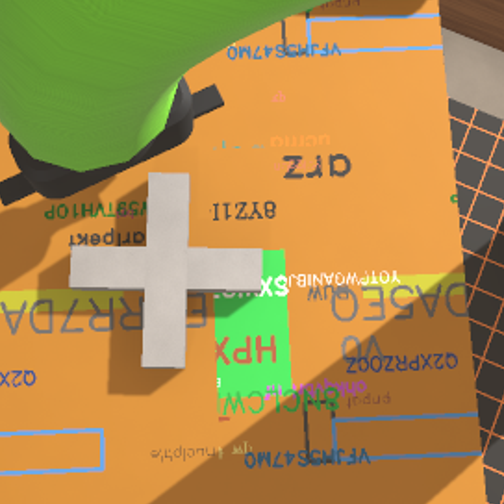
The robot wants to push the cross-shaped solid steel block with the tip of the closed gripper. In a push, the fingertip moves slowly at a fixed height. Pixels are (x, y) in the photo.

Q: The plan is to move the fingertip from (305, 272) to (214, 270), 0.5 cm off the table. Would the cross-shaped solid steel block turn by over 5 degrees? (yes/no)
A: no
